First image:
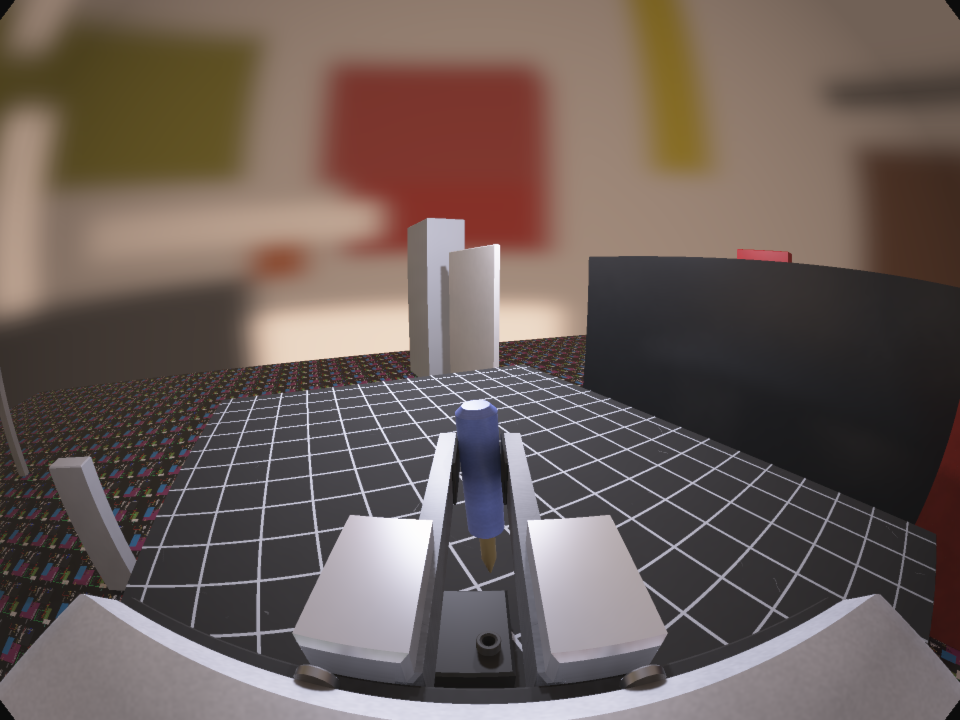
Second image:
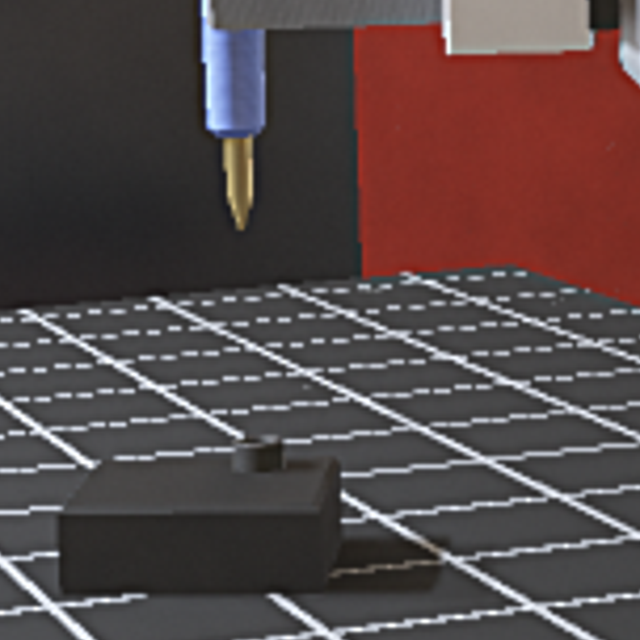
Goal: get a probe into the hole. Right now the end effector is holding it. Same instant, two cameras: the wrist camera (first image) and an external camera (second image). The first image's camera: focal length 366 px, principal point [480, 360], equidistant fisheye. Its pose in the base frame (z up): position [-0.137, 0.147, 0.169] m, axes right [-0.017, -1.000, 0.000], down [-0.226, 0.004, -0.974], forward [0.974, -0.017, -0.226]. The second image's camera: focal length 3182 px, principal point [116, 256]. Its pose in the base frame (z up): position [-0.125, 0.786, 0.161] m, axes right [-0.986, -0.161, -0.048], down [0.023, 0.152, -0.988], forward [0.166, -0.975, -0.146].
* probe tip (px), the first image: [490, 572]
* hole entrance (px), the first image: [488, 639]
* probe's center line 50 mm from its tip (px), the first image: [479, 454]
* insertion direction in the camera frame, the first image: [0.00, 0.97, 0.23]
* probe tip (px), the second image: [241, 230]
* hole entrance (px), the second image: [258, 439]
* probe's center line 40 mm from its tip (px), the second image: [233, 40]
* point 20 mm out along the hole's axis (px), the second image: [254, 345]
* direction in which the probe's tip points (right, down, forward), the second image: [0.05, 0.97, 0.22]
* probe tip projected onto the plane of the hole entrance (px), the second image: [250, 439]
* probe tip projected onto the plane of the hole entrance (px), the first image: [488, 637]
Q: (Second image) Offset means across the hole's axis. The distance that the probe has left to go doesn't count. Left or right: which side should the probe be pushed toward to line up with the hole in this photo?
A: right
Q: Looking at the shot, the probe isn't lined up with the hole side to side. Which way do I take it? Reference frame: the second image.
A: Right
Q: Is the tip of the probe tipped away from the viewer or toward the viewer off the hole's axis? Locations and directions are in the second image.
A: away
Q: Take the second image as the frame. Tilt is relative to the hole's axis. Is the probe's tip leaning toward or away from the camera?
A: It's leaning away from the camera.
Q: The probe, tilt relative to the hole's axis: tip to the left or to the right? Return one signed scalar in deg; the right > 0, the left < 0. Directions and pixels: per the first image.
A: +4
